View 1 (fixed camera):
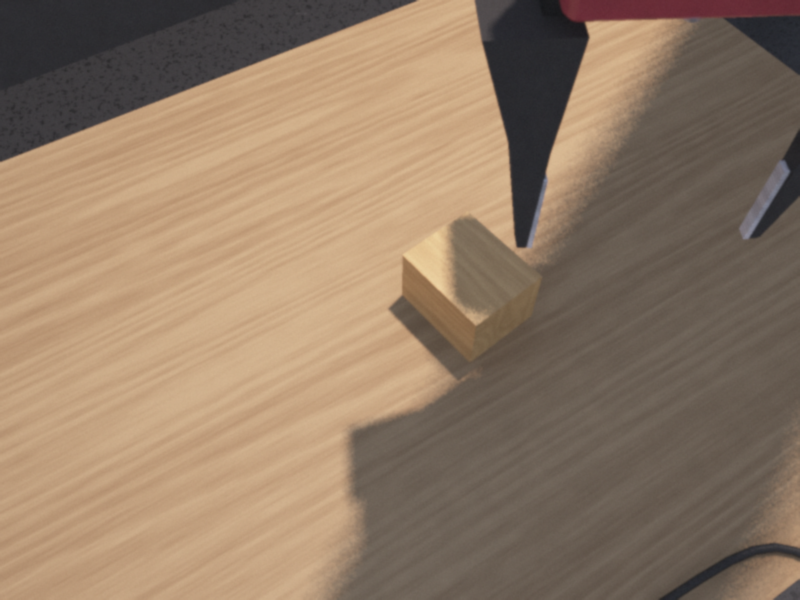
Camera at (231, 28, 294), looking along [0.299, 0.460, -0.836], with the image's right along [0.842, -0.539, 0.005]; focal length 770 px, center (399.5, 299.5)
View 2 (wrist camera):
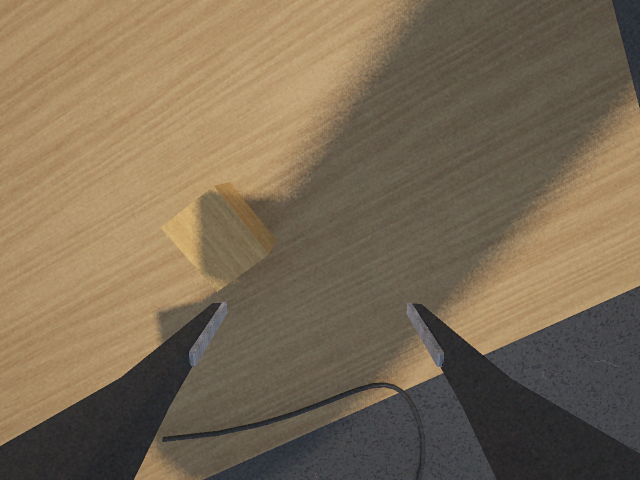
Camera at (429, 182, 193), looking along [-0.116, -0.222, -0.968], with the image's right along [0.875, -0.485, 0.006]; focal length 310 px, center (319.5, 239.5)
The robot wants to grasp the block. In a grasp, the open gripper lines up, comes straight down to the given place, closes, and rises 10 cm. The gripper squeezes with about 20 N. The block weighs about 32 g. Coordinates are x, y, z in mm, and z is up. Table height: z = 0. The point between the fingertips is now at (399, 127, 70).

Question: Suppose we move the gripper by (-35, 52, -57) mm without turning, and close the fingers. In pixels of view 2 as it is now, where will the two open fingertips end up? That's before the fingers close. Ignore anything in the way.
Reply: (156, 219) and (288, 220)

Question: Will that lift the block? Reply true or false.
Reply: true
